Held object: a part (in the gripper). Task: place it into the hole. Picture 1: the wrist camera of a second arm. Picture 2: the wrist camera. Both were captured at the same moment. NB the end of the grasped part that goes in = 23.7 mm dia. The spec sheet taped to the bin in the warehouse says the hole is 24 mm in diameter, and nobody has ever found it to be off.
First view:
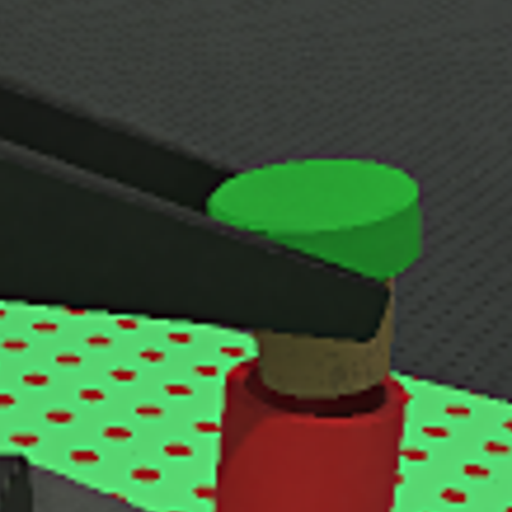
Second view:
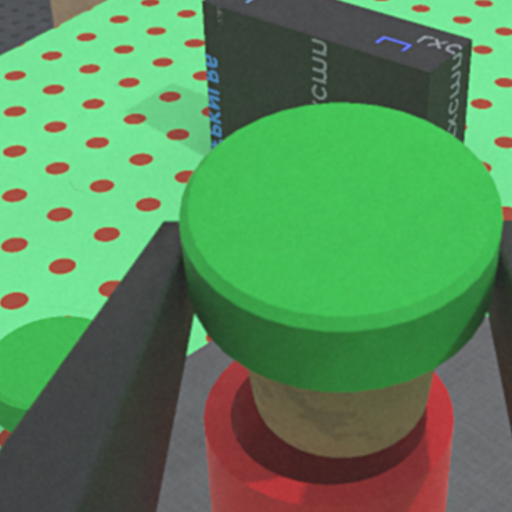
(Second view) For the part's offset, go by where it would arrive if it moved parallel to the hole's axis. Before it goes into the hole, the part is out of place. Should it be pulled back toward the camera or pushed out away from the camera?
Pulled back
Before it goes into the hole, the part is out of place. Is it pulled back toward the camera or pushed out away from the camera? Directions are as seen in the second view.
Pushed out
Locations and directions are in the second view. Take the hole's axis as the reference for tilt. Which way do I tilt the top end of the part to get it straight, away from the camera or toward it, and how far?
Away from the camera, 10 degrees
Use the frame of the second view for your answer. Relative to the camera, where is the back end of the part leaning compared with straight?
Toward the camera
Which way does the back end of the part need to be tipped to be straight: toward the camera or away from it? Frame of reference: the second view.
The back end needs to be tipped away from the camera.
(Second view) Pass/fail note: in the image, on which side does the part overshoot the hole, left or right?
Right
